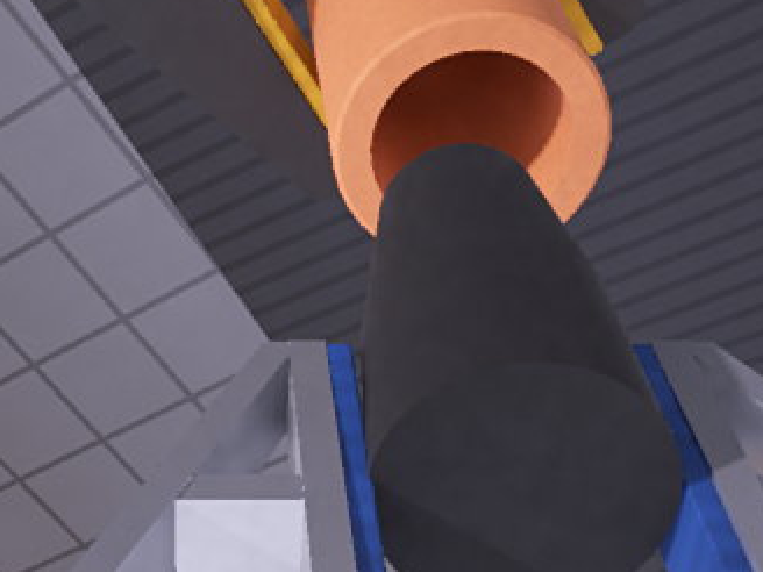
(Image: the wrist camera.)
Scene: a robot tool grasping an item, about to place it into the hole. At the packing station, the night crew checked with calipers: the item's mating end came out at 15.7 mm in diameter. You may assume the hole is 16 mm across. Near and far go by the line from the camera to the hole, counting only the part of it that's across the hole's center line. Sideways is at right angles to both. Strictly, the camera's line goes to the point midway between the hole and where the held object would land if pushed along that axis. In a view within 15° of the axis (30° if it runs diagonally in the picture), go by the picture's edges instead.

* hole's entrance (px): (471, 146)
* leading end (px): (459, 218)
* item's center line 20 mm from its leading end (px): (491, 360)
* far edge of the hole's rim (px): (498, 229)
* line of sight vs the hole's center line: 28 deg
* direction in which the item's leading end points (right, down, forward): [0.05, -0.53, 0.85]
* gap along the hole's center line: 11.5 mm
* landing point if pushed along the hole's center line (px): (438, 148)
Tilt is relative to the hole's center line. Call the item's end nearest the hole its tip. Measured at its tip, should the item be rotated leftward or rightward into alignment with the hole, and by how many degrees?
Leftward, 2°
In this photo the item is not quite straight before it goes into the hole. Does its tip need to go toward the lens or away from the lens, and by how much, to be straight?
Toward the lens, 4°
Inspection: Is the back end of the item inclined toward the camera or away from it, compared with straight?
The back end is inclined 4° toward the camera.
